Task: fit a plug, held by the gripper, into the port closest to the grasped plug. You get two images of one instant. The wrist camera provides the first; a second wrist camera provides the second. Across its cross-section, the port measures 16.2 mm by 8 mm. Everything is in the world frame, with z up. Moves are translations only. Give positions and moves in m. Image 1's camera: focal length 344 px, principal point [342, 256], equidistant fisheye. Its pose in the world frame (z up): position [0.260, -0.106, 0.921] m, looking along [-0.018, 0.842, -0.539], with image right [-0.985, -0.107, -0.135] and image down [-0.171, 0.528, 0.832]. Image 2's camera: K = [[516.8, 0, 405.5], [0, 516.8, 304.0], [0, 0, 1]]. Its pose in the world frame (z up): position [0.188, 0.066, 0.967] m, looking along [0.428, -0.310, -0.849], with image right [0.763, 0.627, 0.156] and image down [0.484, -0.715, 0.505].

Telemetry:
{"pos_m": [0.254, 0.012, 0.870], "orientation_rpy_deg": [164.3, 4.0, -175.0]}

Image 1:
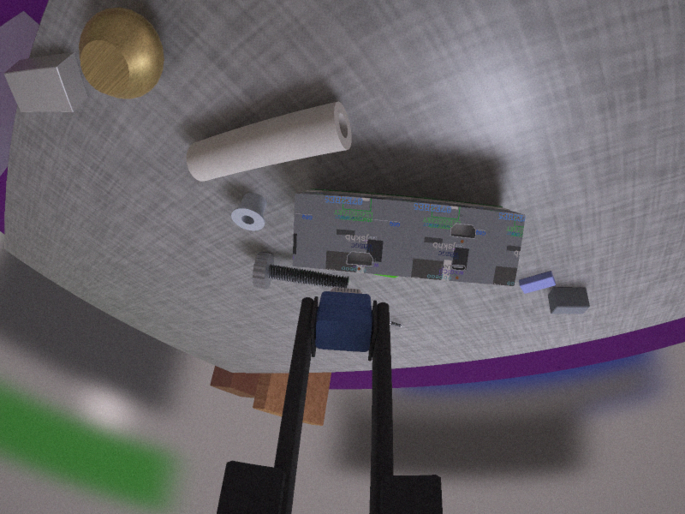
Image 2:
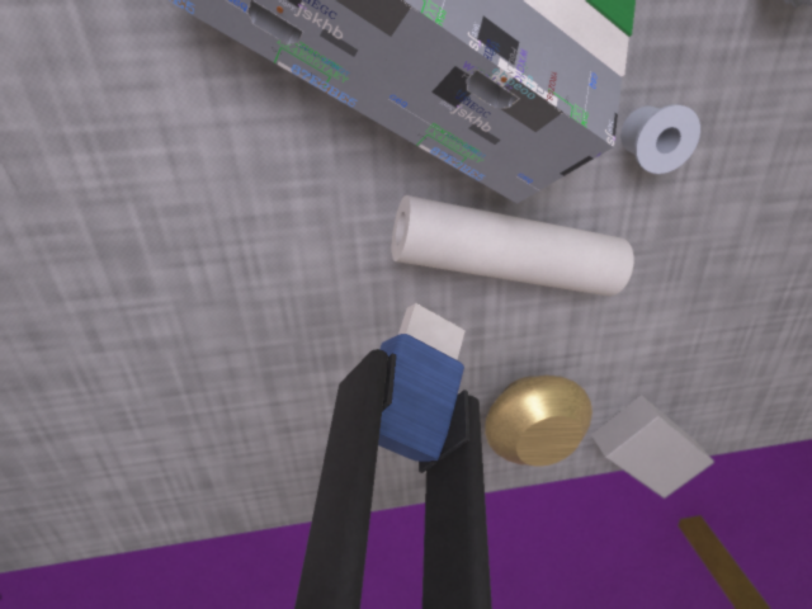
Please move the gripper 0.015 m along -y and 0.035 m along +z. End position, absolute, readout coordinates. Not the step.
[0.254, -0.003, 0.905]
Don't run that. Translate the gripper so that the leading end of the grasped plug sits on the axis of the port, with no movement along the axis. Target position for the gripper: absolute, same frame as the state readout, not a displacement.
[0.254, 0.013, 0.871]
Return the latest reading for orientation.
[164.3, 4.0, -175.0]
